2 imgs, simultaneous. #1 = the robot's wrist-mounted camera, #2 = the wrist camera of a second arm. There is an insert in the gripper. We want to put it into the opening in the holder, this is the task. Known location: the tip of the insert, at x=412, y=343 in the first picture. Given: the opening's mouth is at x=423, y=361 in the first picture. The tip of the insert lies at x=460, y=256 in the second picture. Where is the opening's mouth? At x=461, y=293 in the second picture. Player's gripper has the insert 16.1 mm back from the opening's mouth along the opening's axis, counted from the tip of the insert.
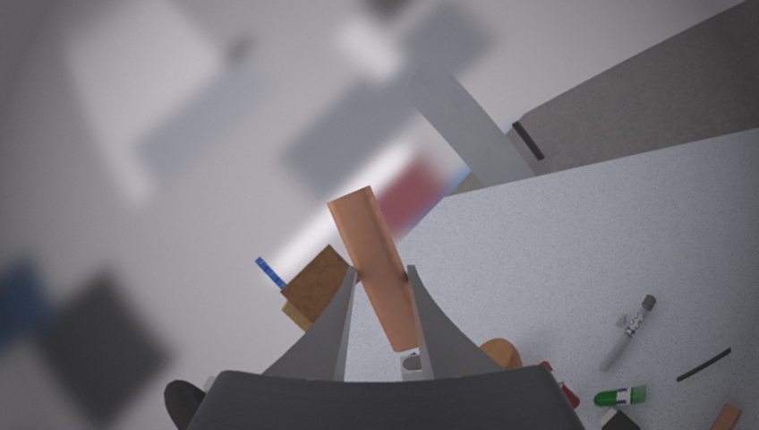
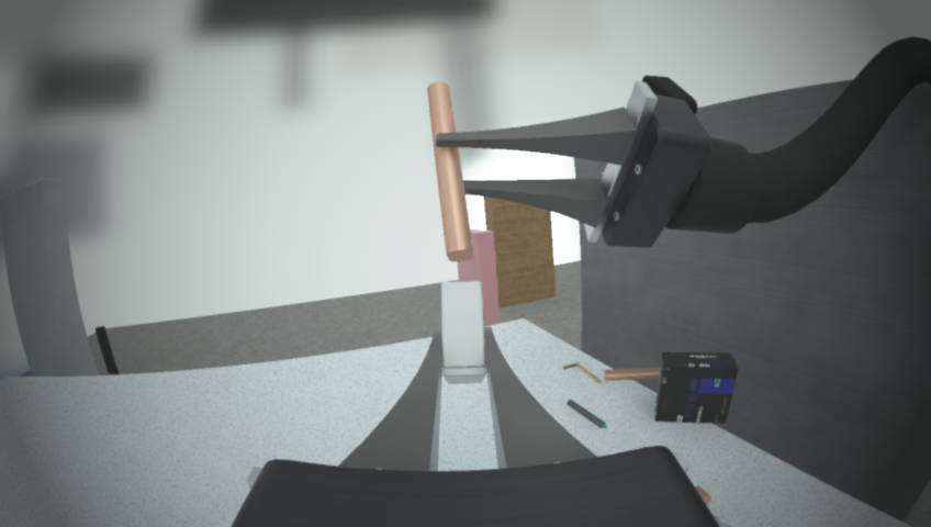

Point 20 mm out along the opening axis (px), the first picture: x=420, y=336
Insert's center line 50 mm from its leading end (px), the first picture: x=379, y=268
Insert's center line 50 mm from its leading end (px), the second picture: x=447, y=159
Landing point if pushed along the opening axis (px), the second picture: x=461, y=289
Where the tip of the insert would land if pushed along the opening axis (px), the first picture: x=415, y=362
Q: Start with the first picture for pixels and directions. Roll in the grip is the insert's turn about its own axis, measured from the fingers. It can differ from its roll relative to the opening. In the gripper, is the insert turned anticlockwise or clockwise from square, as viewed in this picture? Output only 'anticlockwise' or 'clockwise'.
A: clockwise
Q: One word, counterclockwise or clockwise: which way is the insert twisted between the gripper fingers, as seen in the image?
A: clockwise
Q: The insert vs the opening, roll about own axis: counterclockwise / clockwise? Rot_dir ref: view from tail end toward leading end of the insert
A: Clockwise
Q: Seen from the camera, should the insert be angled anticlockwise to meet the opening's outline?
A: Yes
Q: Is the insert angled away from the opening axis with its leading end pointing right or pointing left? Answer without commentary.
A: Right
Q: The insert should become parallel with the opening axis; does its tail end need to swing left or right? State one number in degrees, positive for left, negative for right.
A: -14
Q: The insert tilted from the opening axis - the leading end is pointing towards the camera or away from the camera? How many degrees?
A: Towards, 5 deg
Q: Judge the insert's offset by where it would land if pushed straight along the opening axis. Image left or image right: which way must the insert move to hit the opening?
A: Image right
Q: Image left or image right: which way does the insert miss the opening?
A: Image left
